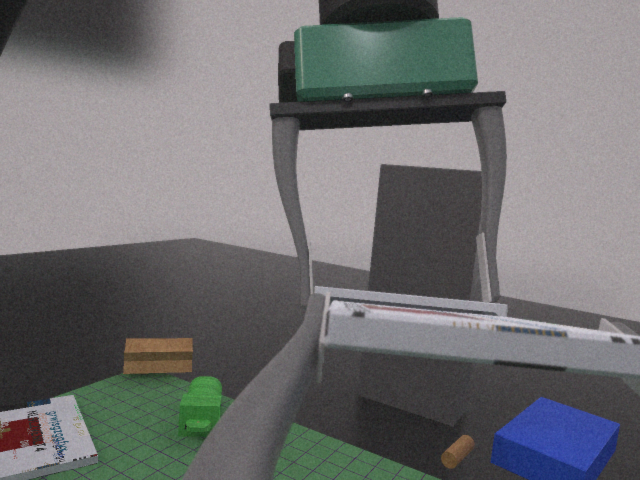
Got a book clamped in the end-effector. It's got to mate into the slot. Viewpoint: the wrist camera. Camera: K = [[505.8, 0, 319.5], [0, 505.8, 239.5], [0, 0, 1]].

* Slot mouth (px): (409, 315)
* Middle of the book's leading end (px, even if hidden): (420, 318)
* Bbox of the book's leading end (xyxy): [331, 302, 509, 334]
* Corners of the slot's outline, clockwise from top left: (322, 295), (498, 312), (497, 335), (320, 317)
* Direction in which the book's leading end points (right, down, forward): [0.03, 0.10, 0.99]
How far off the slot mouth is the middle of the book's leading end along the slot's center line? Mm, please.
Unclear from nearly end-on: probably 0 to 16 mm. A side view would settle it.
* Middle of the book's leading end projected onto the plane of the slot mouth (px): (417, 317)
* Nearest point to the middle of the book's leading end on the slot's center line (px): (411, 316)
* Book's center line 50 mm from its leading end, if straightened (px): (450, 327)
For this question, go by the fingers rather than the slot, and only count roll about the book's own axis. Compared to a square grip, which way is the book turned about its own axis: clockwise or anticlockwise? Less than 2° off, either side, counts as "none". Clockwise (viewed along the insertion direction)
none
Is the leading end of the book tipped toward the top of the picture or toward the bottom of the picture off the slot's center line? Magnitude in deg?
0°
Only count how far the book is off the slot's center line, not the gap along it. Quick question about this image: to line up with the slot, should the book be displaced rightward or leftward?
It should be displaced leftward.
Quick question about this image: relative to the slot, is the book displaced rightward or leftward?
It's displaced rightward.
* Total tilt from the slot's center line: 0°
